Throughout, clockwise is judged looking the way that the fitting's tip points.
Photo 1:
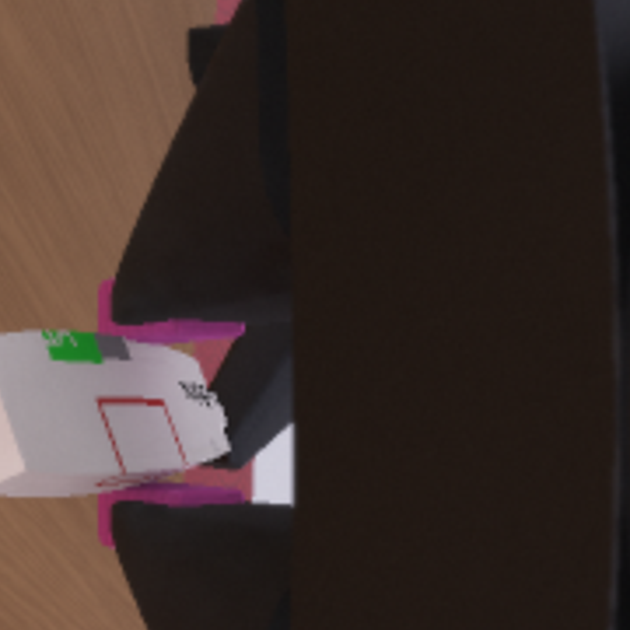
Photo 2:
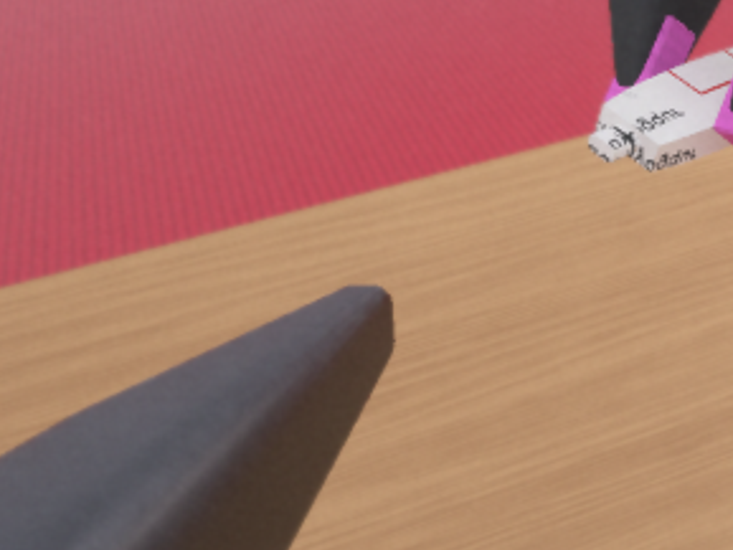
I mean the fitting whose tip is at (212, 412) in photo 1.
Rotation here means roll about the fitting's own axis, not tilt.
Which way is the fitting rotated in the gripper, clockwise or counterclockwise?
counterclockwise
